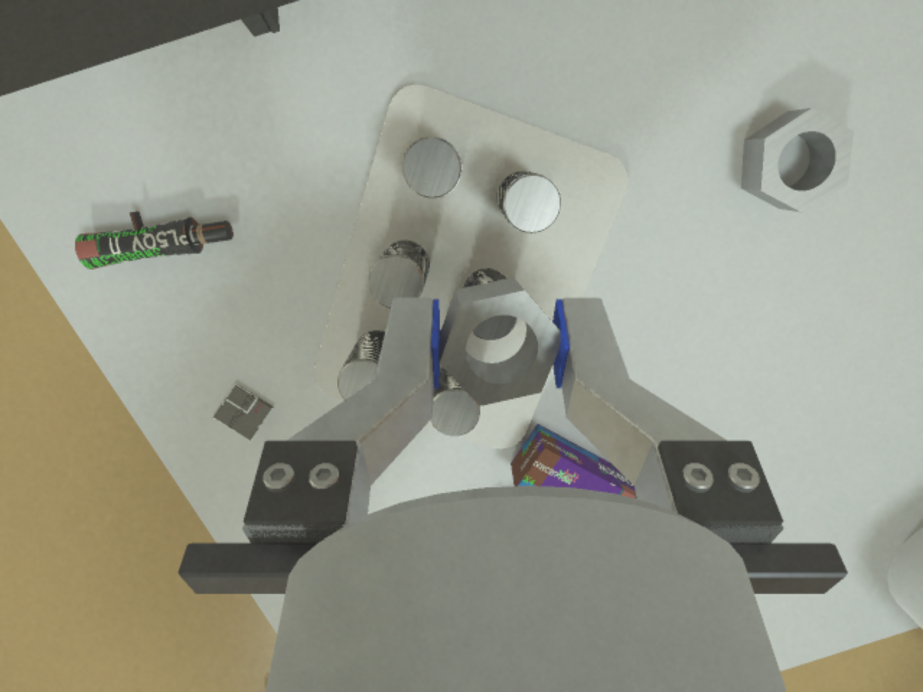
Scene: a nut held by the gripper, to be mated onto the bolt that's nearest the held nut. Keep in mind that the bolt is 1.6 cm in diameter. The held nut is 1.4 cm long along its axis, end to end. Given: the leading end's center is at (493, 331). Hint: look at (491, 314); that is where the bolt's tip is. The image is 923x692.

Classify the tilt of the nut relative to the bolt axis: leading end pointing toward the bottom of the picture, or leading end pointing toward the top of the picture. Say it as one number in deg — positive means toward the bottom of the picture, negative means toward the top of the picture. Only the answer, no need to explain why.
-2
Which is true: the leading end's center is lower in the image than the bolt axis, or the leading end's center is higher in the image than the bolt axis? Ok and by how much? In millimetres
higher, 0.4 mm
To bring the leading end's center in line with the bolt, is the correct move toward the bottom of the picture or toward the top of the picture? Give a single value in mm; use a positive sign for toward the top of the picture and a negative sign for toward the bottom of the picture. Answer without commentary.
-0.4
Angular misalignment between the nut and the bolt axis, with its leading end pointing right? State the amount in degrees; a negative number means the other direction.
-6
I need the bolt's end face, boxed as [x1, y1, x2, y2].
[465, 289, 516, 339]
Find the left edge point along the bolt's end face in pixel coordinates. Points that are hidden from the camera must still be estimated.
(465, 314)
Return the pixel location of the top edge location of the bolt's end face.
(491, 289)
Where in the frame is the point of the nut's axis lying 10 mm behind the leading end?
(499, 344)
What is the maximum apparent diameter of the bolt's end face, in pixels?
51 px
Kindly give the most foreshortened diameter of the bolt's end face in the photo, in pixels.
49 px
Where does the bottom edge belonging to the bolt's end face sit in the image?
(490, 339)
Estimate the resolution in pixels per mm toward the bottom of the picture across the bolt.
3.4
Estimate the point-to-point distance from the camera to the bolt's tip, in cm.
16.5 cm
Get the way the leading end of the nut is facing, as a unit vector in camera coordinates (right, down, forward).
[-0.10, -0.33, 0.94]
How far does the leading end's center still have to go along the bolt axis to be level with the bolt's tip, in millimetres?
18.2 mm
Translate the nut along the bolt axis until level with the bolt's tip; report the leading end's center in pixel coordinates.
(490, 313)
